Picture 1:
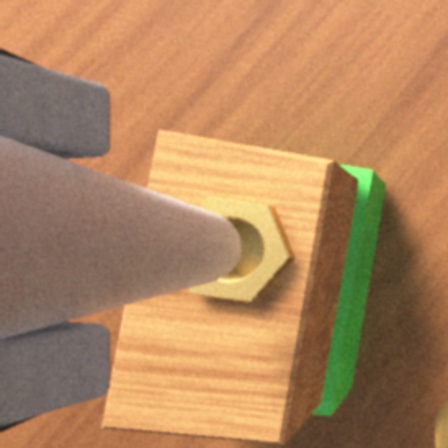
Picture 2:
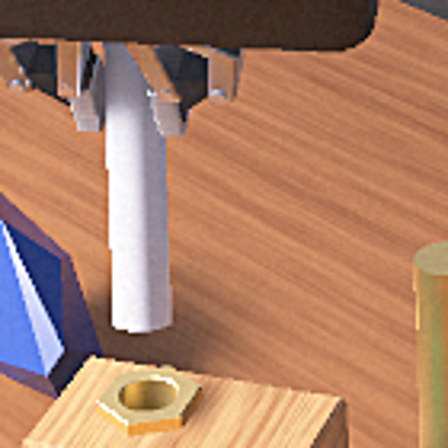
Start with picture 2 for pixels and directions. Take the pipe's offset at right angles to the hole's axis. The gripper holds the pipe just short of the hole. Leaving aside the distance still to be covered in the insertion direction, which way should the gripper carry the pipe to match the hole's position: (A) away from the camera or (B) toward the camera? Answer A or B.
B
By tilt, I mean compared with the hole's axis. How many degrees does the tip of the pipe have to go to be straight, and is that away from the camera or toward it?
15°, away from the camera
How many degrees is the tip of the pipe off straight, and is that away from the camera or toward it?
15°, toward the camera
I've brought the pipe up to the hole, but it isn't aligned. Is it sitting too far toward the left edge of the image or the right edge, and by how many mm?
The right edge, 0.8 mm
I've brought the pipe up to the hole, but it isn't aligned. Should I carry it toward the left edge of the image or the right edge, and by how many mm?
The left edge, 0.8 mm
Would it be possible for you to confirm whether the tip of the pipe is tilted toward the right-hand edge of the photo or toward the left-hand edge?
It is tilted toward the left-hand edge.
